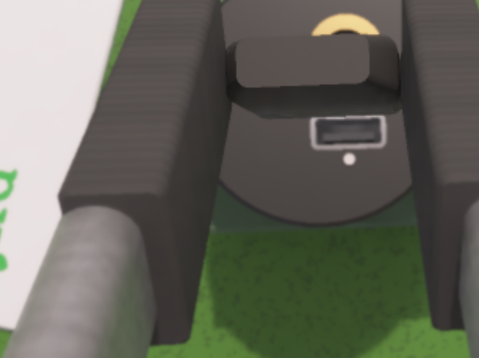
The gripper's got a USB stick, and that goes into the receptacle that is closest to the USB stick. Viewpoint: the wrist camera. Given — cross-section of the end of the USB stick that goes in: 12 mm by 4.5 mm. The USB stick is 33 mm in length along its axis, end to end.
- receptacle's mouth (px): (348,131)
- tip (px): (340,101)
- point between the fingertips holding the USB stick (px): (314,47)
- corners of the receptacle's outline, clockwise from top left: (314,119), (381,117), (381,143), (315,145)

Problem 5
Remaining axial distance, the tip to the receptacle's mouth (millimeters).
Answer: Hard to tell from nearly end-on: probably 31 to 49 mm. A side view would help.
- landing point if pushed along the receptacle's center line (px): (347,131)
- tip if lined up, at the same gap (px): (341,101)

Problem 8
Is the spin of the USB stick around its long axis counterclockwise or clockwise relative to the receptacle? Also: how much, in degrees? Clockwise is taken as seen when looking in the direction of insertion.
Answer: 0.0 degrees

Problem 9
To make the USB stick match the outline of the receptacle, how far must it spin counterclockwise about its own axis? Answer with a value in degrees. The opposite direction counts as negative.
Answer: 0.0

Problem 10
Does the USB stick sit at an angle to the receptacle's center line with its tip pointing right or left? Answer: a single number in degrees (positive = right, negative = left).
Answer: 5.1

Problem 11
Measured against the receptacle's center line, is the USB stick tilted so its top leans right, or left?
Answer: left

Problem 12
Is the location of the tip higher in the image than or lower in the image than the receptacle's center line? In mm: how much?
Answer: 0.0 mm
